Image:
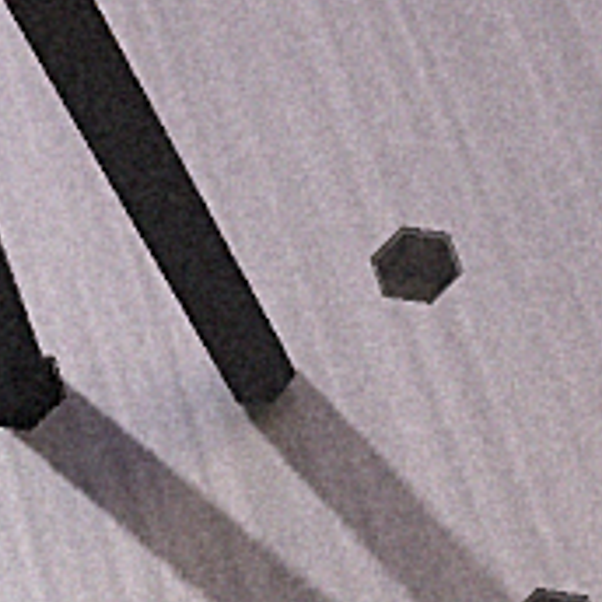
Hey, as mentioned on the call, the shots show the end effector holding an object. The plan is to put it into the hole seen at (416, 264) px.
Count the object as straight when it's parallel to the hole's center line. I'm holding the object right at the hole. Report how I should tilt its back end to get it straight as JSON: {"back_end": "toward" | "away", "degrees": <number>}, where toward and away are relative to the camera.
{"back_end": "toward", "degrees": 6}
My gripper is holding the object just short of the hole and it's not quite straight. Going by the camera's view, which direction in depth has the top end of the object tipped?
Away from the camera
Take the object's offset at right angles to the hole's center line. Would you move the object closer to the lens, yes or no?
No
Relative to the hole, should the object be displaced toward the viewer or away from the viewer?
Away from the viewer
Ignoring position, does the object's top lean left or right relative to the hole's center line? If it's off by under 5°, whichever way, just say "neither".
left
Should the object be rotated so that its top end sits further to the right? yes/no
yes
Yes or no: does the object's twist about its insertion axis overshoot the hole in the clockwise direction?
No
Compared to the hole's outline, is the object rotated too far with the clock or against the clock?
against
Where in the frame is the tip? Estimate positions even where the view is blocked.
(262, 378)
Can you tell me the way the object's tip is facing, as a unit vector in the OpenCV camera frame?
[0.22, 0.65, 0.73]
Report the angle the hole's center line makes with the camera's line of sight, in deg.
32°
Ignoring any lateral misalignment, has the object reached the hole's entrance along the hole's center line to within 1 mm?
yes
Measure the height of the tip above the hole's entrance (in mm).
0.7 mm
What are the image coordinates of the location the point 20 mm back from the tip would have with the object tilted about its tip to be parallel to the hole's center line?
(200, 122)
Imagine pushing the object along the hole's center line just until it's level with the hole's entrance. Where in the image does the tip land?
(264, 386)
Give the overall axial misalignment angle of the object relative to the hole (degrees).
11°
